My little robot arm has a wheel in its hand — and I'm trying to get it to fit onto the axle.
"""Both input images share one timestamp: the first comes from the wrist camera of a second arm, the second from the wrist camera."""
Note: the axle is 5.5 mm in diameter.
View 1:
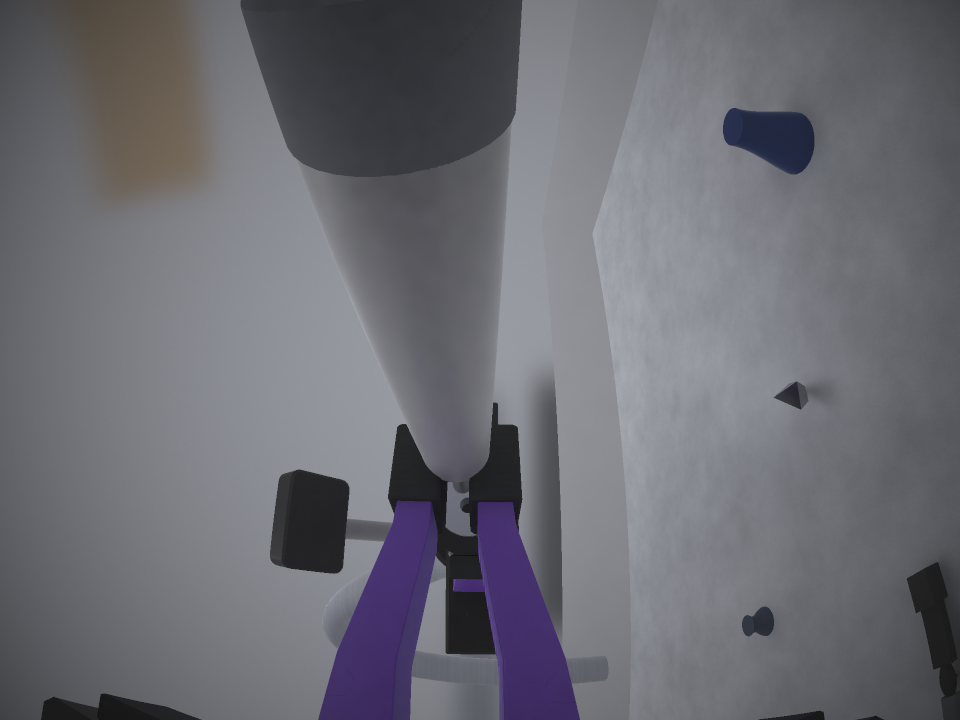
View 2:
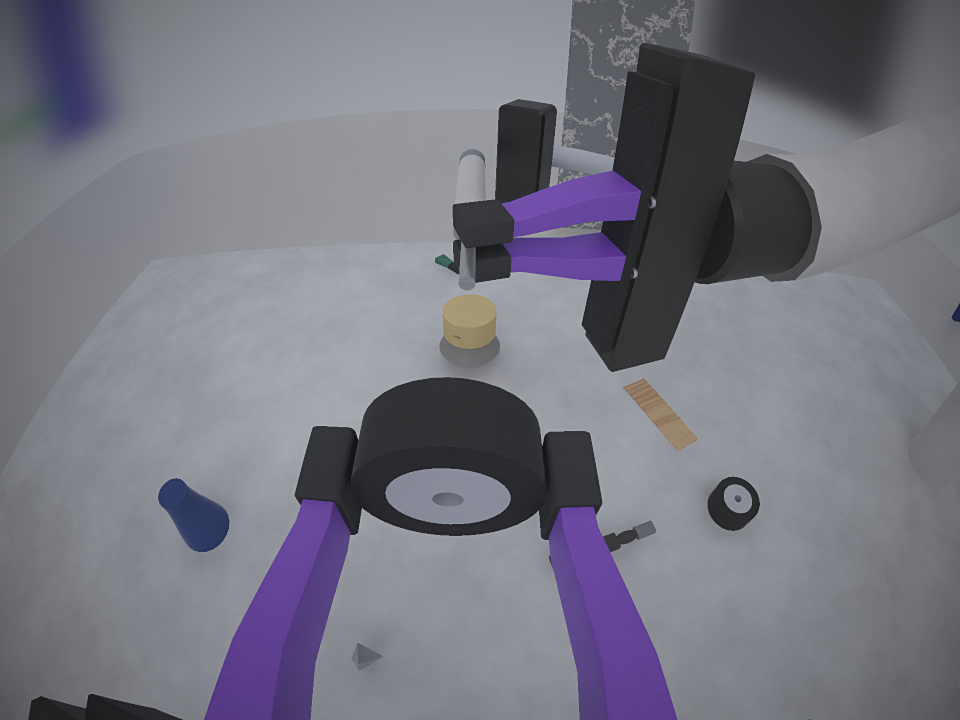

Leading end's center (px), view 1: x=468, y=505
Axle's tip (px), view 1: x=462, y=483
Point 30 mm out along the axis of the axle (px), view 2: x=464, y=347
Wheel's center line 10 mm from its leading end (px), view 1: x=468, y=508
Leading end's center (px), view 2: x=450, y=434
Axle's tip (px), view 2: x=467, y=283

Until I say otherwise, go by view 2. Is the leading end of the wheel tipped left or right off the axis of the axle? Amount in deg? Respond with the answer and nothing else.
0°
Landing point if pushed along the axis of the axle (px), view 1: x=462, y=475

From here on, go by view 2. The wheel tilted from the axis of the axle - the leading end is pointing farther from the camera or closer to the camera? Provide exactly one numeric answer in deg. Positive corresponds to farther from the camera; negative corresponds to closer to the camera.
0
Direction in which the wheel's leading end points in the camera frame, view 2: [0.00, -0.71, 0.70]
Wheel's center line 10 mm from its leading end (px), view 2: x=449, y=472
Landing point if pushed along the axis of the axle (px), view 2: x=459, y=283
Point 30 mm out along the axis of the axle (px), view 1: x=465, y=500
